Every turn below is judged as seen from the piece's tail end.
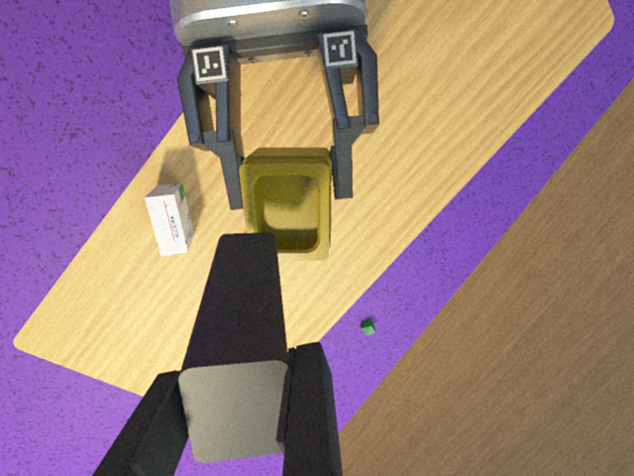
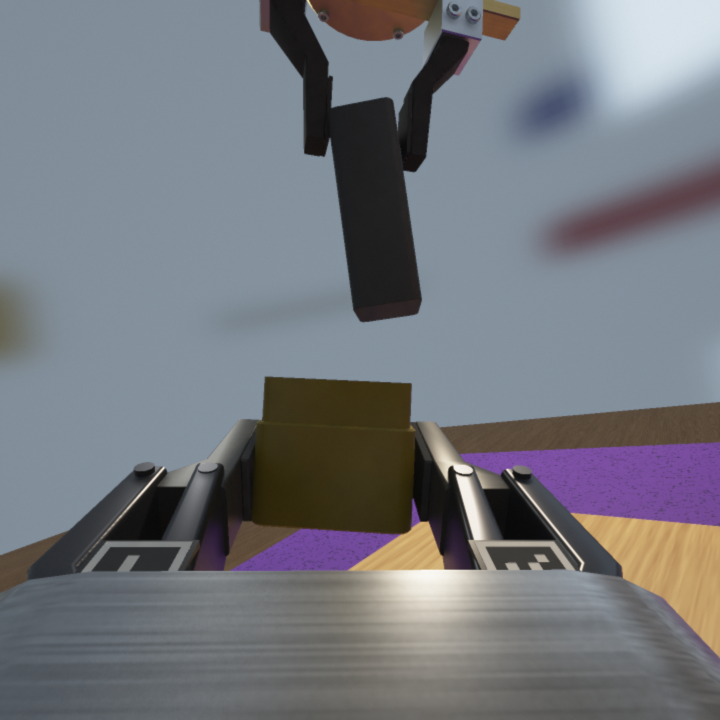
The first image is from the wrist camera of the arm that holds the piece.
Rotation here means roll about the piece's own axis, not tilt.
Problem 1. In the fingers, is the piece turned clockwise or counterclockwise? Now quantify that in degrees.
18.2° clockwise
